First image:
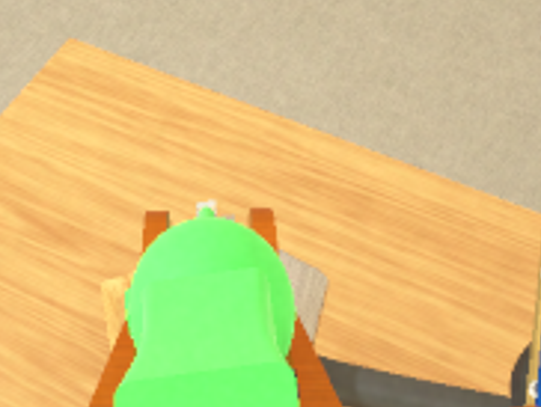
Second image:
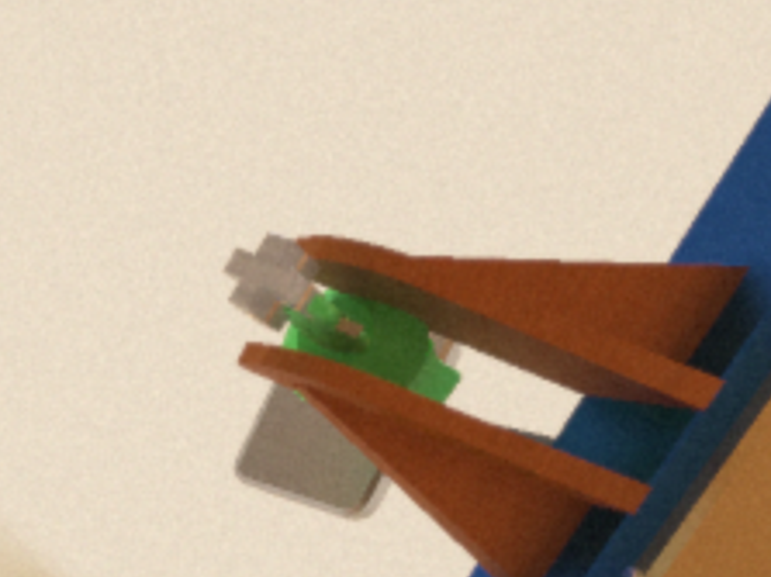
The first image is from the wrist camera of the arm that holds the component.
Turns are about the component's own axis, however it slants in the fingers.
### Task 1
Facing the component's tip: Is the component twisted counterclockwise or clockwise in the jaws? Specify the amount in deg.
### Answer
clockwise, 7°
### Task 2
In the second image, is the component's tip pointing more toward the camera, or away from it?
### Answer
toward
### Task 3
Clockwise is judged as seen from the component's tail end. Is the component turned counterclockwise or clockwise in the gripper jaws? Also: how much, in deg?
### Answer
counterclockwise, 7°
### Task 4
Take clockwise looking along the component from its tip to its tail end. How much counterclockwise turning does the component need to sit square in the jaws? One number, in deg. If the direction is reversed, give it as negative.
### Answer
+7
